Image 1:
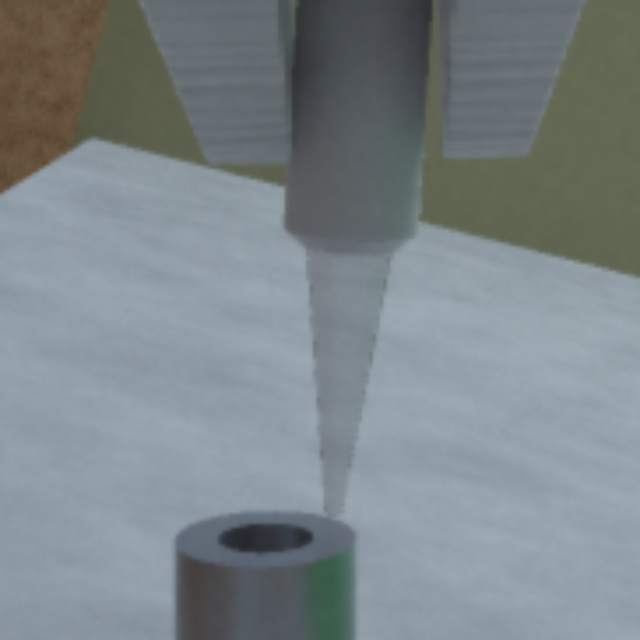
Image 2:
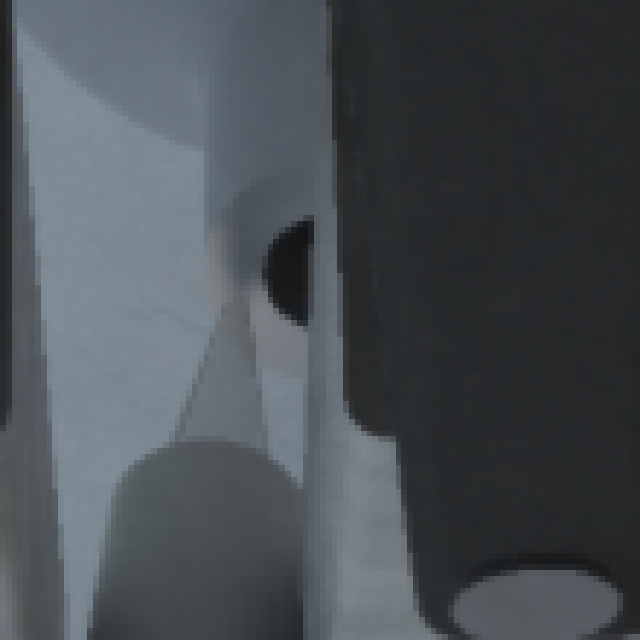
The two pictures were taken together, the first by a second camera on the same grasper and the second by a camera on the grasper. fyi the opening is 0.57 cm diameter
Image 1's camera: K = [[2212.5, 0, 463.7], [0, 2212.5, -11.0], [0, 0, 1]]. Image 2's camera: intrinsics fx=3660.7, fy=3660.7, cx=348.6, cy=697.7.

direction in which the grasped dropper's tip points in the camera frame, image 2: [0.03, -0.58, 0.81]
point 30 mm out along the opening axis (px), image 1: (264, 33)
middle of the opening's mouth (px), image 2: (329, 273)
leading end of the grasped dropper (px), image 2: (236, 307)
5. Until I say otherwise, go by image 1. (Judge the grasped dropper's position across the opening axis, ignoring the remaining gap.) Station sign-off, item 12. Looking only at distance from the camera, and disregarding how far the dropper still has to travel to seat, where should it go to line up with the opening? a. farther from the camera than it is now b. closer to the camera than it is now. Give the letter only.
b
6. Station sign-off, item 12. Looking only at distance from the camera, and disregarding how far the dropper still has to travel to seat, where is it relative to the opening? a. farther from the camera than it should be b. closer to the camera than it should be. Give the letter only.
a
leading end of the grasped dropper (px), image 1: (333, 514)
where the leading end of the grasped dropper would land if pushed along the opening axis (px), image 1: (333, 531)
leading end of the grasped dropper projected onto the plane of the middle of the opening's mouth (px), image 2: (236, 294)
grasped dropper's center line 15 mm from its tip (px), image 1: (348, 266)
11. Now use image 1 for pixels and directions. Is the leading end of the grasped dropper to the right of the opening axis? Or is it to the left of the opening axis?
right
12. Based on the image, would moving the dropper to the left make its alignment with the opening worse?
No
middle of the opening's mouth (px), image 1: (265, 537)
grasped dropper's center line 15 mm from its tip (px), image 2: (213, 496)
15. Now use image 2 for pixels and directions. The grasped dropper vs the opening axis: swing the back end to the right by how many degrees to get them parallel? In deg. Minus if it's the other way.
4
